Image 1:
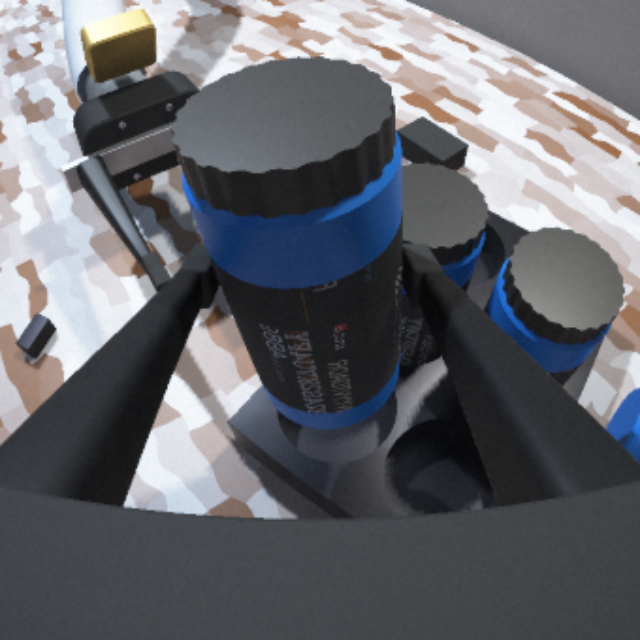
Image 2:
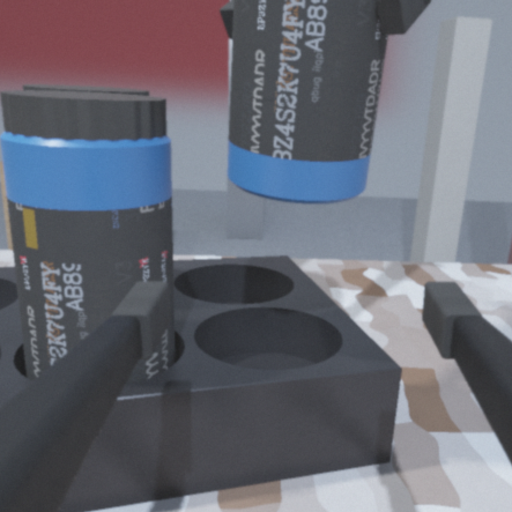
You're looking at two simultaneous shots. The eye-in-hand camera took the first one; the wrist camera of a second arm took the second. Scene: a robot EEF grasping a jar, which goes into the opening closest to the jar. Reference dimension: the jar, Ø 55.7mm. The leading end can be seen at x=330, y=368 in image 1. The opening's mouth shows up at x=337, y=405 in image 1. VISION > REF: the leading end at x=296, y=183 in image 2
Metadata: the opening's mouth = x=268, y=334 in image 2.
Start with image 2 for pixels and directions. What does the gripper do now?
Swing the jar's tail end 6 deg further from the camera, pivoting on its leading end. Shift the jar 8.3 mm to the left and 5.9 mm nearer to the camera. Then push it straight in.
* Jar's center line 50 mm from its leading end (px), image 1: x=315, y=291
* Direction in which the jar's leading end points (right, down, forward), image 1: [0.13, 0.69, 0.71]
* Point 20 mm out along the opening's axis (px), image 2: x=270, y=291
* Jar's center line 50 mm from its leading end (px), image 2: x=308, y=50
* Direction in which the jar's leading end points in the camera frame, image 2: [-0.09, 0.89, 0.44]
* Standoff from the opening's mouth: 64.6 mm
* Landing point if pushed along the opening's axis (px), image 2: x=288, y=330
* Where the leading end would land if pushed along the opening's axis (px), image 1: x=330, y=422
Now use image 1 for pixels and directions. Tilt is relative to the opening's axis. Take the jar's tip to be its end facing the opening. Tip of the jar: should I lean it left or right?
Left.
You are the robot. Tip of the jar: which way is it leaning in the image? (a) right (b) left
a
